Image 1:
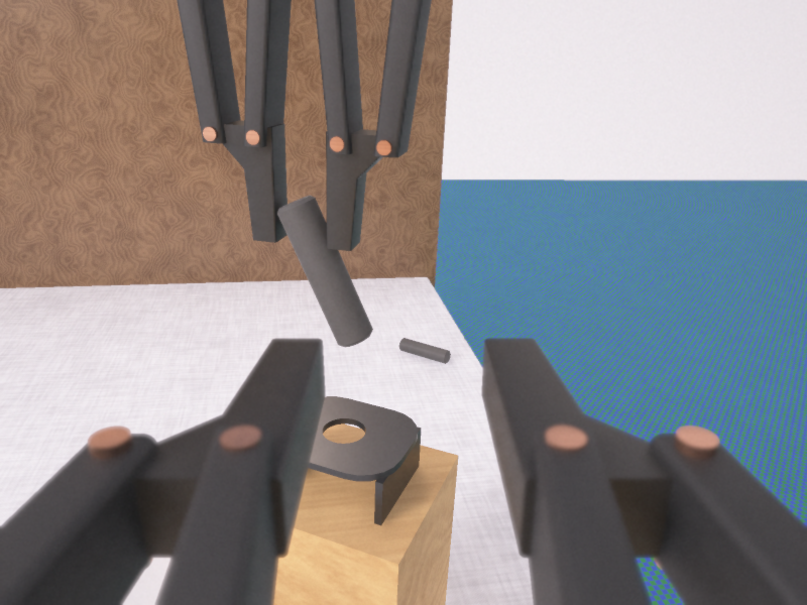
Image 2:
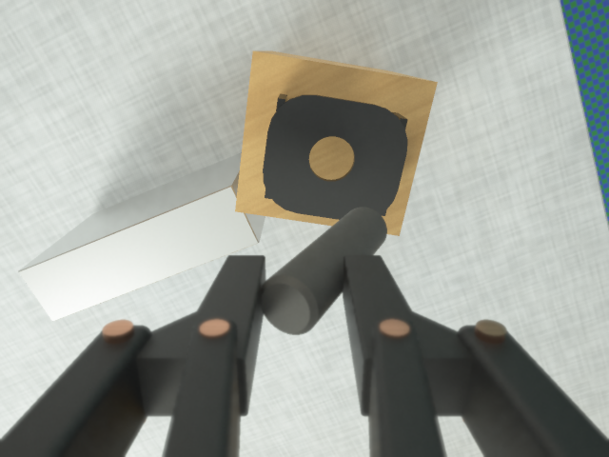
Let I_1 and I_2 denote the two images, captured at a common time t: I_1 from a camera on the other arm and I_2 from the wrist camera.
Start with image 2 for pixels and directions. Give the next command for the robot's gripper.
Tilt the grasped object's back end 25.2° right, pivoting on its tip. Move the grasped object 8 mm left and 11 mm up in the image. Then push it straight in.
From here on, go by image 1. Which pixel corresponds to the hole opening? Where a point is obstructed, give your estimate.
(344, 430)
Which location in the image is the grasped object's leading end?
(356, 339)
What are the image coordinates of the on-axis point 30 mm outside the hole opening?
(344, 365)
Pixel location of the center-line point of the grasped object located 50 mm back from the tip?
(298, 210)
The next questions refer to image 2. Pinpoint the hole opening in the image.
(331, 159)
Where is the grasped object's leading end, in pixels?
(366, 227)
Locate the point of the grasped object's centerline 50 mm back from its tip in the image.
(292, 301)
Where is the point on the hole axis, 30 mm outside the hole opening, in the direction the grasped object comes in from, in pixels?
(336, 179)
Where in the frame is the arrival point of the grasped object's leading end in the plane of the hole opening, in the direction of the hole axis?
(351, 185)
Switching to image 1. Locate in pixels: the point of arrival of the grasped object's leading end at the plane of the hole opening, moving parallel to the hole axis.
(355, 448)
